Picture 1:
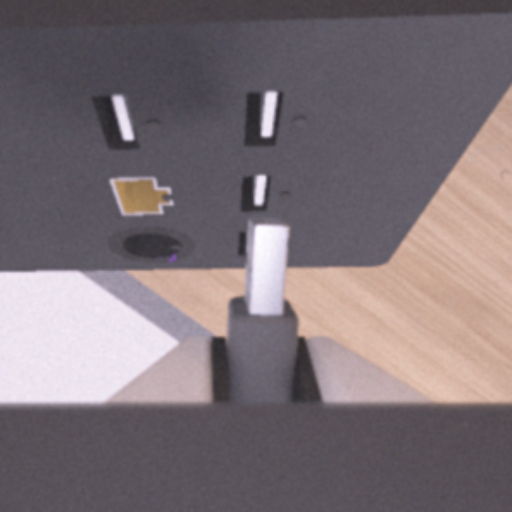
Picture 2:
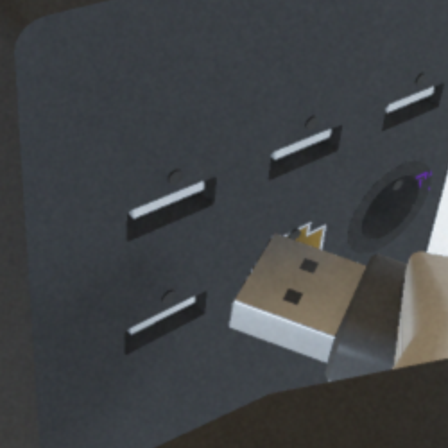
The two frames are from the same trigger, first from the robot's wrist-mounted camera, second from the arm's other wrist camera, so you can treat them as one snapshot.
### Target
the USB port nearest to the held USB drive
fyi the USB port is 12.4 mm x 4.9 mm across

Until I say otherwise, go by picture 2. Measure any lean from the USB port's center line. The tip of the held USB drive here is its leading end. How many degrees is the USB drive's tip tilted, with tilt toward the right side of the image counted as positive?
-24°

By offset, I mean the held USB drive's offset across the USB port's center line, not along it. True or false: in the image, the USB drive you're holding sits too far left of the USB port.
False

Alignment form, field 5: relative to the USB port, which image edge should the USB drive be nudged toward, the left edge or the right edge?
Left edge

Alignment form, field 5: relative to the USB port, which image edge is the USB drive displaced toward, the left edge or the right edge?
Right edge

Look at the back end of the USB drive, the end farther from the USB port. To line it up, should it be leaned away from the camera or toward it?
Toward it
